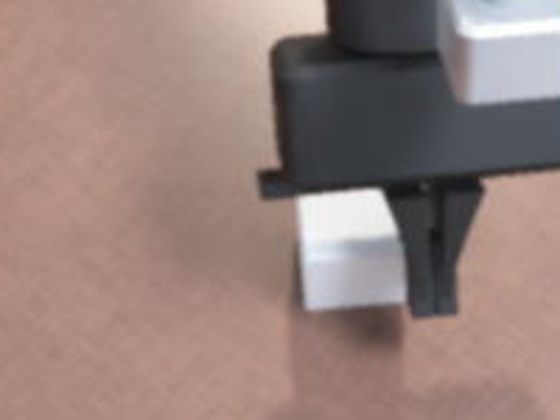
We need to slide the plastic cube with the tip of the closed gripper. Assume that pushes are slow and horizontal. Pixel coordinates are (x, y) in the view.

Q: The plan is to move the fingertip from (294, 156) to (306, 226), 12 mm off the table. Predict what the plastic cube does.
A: It slides, and turns counterclockwise by about 15° (seen from above).
